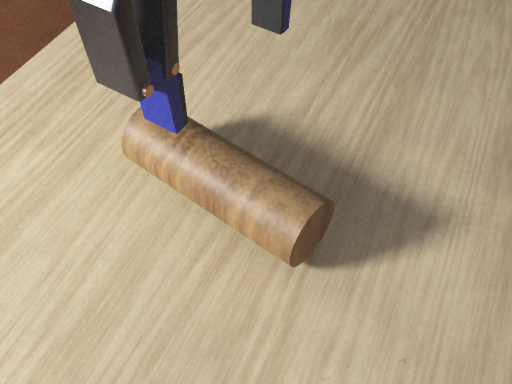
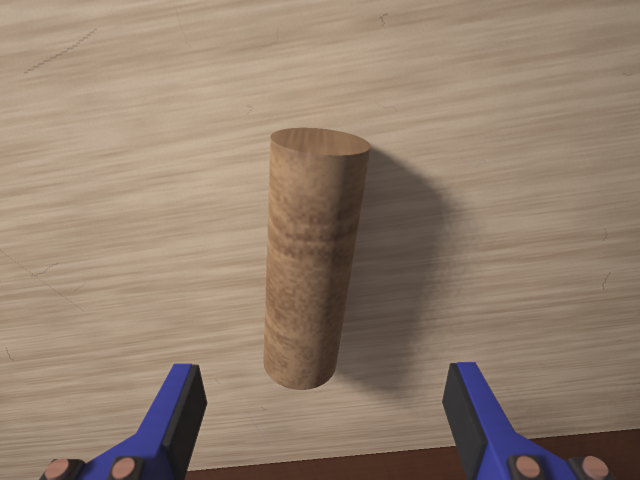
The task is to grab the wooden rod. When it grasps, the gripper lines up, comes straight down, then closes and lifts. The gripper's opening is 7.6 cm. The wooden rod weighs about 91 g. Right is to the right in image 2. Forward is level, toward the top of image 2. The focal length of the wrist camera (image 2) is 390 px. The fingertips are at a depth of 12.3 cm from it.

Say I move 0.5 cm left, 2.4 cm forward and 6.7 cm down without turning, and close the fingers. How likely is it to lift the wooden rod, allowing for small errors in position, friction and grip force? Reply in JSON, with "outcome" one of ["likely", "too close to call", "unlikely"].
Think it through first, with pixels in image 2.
Open fingertips: (224, 221) and (399, 220)
Their height above the table: 2.2 cm
Way in: clear.
The fingers overlap it by 1.8 cm from their tips.
Width at the pads: 4.0 cm
Once gripped, the pads press on it about 5° from head-on.
Weight: about 91 g
Center of mass: (308, 267), 2.5 cm horizontally from the middle of where it's gripped
The pads can hold that.
Answer: {"outcome": "likely"}
